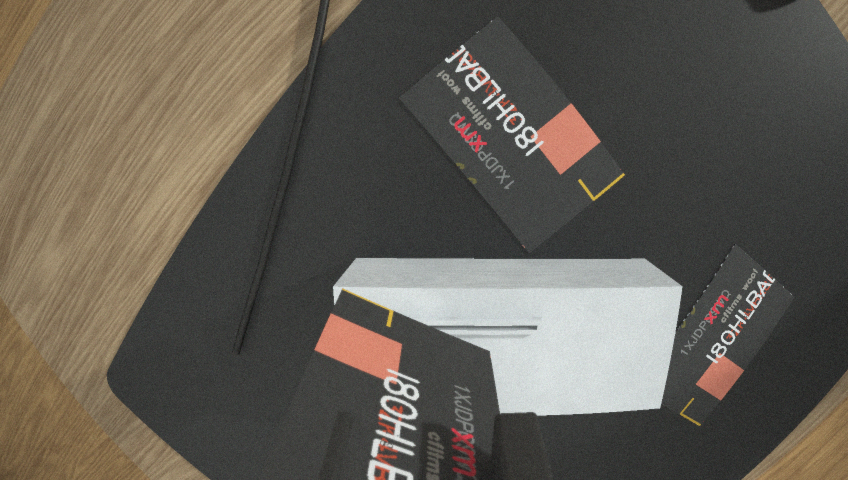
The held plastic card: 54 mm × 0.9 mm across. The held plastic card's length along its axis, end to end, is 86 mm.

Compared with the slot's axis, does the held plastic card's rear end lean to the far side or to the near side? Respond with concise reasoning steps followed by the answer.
If it were straight, the held plastic card would be seen about 23° from end-on
It's seen about 28° from end-on
Its rear end leans 28 - 23 = 5° to the far side, so its tip points to the near side
So: Far side

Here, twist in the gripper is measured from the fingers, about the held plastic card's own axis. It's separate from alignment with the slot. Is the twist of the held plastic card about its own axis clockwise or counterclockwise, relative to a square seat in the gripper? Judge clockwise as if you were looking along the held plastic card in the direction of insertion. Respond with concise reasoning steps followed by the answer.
Across its tip, its midline runs from (345, 290) to (485, 350)
Square in the fingers, that would run from (341, 321) to (494, 321)
So it's rolled about 26° clockwise
So: Clockwise

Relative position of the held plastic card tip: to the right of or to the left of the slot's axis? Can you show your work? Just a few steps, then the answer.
Tip at (417, 321), slot at (460, 327)
Gap along the axis ≈ 9.8 mm
Pushed straight in, it lands at (419, 311)
Its miss has a component of 42.1 px left
Scale that way ≈ 2.85 px/mm
Offset = 42.1 / 2.85 = 14.8 mm
So: Left

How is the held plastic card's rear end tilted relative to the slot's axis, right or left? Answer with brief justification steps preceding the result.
Tip at (417, 321)
50 mm back along its center line: (407, 419)
If it were straight, that would be at (398, 402)
The difference has a component of 10.4 px right
At about 4.22 px/mm, that's 10.4 / 4.22 = 2.5 mm
Its rear end leans asin(2.5 / 50) = 3° that way, so its tip points left
So: Right

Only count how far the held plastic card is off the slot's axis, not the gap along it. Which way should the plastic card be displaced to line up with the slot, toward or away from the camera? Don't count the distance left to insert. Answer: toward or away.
away

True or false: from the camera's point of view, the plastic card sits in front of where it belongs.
True

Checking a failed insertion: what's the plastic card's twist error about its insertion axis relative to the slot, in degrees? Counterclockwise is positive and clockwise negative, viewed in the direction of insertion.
-26°

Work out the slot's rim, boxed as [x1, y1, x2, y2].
[384, 324, 535, 330]

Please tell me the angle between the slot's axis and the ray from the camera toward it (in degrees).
23 deg

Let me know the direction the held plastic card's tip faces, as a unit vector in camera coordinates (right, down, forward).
[0.03, -0.32, 0.95]

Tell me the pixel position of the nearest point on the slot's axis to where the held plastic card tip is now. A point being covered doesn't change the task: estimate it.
(460, 339)
